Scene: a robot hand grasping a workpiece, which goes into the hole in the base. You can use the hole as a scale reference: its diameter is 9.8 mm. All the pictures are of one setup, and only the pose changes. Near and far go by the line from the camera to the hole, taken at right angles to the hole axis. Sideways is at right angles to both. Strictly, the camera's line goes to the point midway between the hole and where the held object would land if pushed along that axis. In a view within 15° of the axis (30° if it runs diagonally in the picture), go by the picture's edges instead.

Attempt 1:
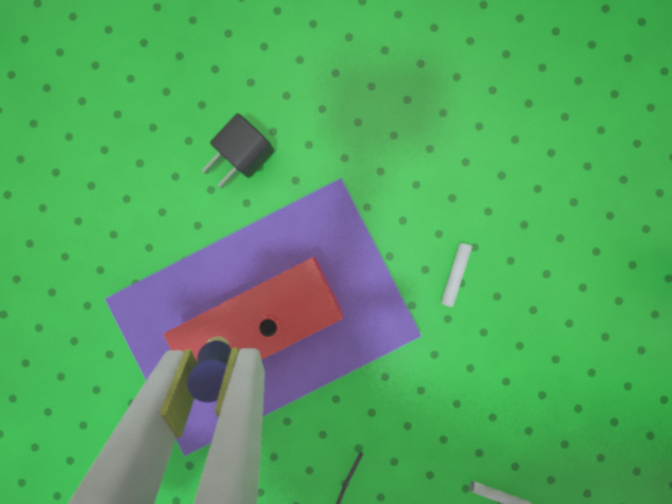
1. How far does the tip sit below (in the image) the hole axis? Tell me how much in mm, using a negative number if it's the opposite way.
-4.2
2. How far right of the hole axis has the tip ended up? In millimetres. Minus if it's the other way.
-8.3
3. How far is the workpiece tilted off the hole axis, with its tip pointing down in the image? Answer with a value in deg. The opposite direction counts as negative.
+1
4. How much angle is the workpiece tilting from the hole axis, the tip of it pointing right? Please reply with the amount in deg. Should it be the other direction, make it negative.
-17
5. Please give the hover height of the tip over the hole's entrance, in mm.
53.8 mm

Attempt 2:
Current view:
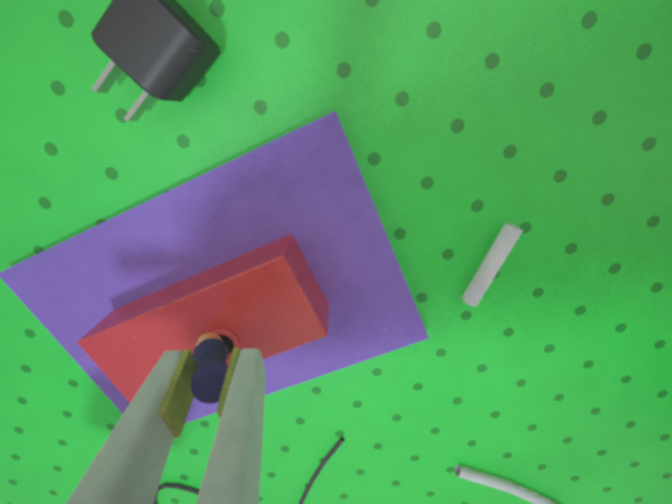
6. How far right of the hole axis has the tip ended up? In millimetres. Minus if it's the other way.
-4.0
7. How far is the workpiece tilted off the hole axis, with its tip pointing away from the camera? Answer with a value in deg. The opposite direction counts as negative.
+27
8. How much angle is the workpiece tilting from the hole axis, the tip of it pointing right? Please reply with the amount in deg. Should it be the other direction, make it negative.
-11
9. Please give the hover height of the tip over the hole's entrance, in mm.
2.3 mm

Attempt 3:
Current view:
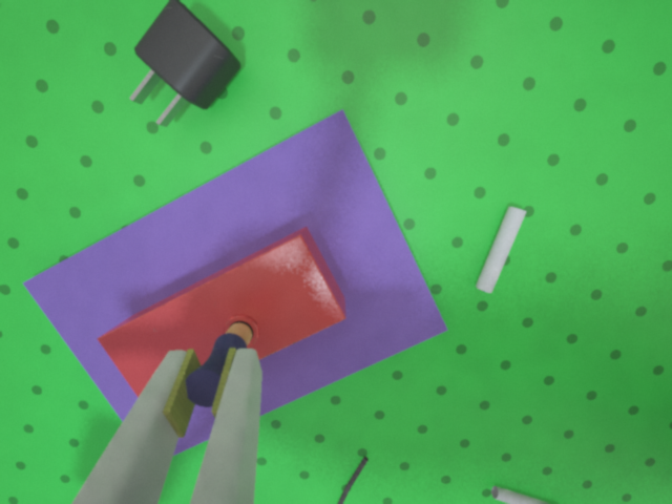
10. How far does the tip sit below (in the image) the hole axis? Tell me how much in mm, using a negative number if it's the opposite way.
0.0
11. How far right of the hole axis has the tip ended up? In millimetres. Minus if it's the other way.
0.0
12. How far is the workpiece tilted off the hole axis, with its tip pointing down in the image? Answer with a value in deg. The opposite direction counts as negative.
0
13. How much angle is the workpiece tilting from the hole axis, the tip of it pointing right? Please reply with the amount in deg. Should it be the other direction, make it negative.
0
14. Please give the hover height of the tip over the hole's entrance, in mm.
1.2 mm

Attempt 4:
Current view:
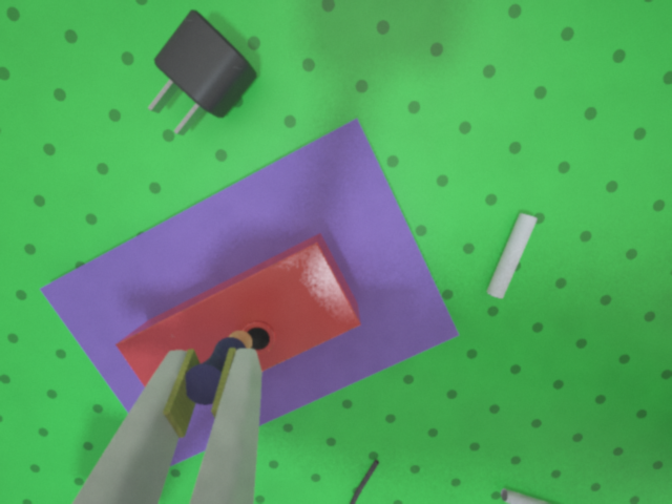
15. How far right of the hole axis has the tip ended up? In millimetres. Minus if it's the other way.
-5.2
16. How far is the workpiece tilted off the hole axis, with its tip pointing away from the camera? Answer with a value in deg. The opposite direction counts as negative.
+6
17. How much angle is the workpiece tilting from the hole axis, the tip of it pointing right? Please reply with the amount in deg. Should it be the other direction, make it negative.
+4
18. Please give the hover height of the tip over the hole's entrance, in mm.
3.1 mm

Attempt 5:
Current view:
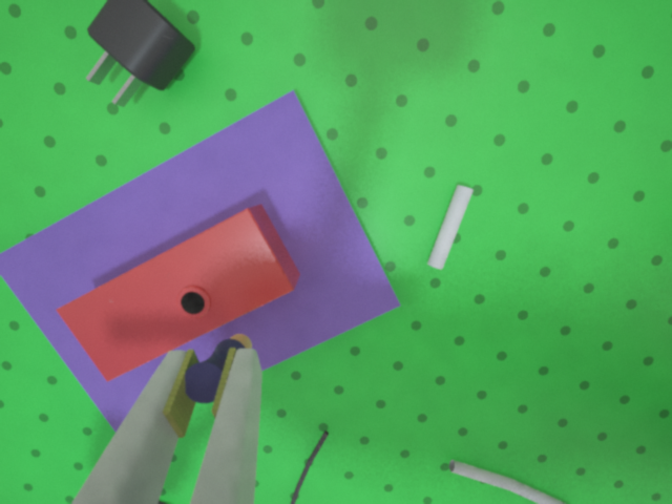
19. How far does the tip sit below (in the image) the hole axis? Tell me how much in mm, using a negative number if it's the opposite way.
+13.5
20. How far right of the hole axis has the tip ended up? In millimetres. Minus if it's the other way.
+21.0
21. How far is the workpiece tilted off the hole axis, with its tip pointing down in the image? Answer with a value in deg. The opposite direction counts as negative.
+10
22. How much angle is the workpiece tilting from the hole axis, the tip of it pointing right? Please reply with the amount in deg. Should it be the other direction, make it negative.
0
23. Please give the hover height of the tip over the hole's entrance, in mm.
9.6 mm

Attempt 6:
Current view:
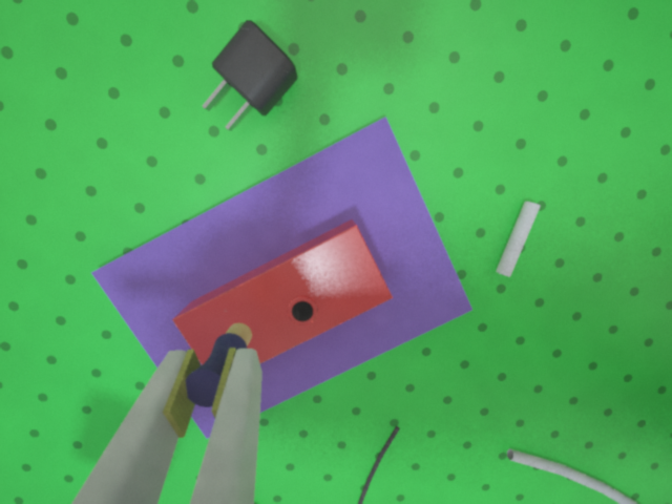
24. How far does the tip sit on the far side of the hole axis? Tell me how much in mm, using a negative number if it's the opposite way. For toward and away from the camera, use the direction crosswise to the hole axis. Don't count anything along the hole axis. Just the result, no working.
+8.5
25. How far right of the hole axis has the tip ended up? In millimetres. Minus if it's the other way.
-21.1
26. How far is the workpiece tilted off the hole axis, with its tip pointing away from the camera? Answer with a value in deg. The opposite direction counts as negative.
-1
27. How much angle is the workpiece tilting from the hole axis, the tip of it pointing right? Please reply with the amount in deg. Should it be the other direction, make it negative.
+2
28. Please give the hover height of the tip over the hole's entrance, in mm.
20.0 mm
